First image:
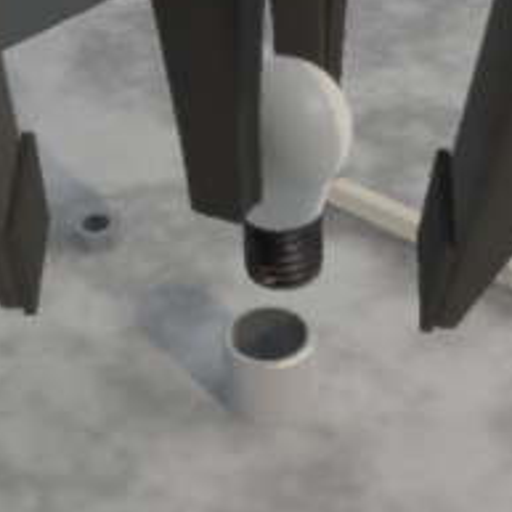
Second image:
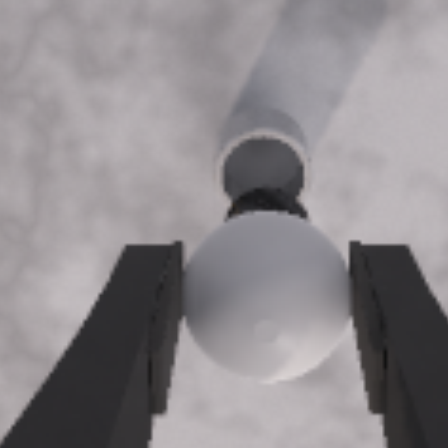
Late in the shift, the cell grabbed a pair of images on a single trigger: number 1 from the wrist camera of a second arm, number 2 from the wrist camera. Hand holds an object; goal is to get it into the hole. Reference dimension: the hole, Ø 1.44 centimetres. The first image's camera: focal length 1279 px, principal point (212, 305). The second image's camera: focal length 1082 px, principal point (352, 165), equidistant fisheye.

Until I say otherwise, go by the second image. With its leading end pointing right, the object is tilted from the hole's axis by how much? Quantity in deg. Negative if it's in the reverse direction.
+1
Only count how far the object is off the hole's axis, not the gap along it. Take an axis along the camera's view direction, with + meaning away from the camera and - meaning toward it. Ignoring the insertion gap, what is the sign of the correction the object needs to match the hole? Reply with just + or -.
-
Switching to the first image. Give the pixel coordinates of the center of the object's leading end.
(283, 266)
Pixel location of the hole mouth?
(268, 333)
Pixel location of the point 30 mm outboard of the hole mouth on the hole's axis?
(263, 203)
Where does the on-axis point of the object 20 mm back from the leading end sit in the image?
(280, 174)
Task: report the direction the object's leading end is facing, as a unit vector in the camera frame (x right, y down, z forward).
[0.07, 0.73, 0.68]
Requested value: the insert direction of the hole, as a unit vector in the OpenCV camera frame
[0.06, 0.75, 0.66]
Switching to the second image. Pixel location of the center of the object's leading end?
(266, 226)
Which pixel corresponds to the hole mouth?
(263, 176)
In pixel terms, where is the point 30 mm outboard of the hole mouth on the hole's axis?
(266, 233)
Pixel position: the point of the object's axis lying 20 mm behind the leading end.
(266, 272)
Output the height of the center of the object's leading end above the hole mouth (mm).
17
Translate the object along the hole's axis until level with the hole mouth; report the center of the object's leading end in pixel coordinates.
(264, 194)
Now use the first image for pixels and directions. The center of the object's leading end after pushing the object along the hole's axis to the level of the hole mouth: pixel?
(285, 337)
